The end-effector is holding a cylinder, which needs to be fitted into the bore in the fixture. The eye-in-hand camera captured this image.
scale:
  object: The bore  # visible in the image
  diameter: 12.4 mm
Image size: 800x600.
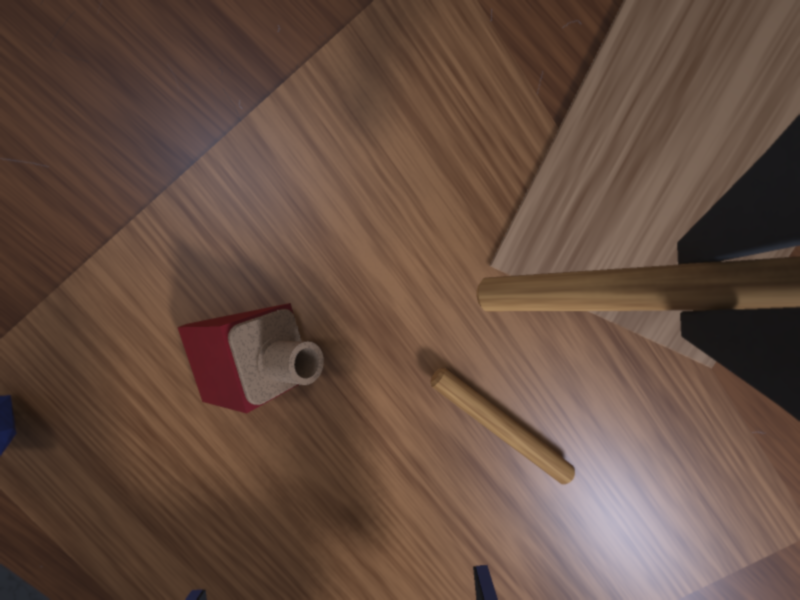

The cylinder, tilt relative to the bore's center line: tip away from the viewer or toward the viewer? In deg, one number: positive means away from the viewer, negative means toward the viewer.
1
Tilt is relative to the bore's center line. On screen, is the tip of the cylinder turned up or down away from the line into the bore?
up
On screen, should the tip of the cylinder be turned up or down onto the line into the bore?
down
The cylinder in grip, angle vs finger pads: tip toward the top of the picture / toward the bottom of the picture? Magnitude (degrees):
up, 1°
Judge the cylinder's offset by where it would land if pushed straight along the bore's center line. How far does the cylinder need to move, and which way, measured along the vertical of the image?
24.6 mm toward the bottom
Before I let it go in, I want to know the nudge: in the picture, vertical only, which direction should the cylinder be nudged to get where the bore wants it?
Down
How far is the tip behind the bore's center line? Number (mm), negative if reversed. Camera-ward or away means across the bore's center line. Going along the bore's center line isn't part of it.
11.7
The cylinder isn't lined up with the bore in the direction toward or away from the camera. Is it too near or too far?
Too far
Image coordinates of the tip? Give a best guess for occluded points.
(481, 294)
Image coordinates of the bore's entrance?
(307, 363)
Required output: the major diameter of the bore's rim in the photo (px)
31 px
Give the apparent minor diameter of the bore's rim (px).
24 px
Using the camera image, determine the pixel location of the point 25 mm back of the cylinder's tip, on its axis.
(566, 291)
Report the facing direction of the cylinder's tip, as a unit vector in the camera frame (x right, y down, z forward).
[-0.77, 0.01, 0.64]
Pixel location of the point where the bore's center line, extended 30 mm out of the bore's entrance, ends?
(359, 367)
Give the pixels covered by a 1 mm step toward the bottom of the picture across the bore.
2.5
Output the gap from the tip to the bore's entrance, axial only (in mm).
71.9 mm
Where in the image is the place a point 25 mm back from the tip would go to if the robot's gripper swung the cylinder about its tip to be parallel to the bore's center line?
(566, 288)
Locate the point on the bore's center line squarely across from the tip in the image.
(465, 376)
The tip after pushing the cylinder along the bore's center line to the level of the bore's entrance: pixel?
(329, 304)
